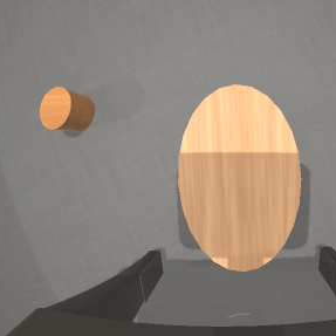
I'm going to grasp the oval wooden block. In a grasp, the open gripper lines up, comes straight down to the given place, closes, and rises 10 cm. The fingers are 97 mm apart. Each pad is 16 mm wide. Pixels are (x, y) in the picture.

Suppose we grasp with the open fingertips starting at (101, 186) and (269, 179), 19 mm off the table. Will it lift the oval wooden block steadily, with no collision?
No.
